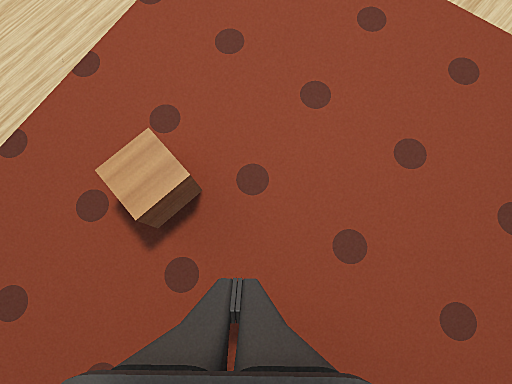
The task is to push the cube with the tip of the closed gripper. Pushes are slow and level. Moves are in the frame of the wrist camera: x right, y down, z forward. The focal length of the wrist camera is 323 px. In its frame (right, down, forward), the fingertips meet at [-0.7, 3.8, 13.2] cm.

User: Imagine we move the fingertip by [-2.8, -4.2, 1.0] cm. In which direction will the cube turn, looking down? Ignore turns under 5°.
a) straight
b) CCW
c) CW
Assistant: b
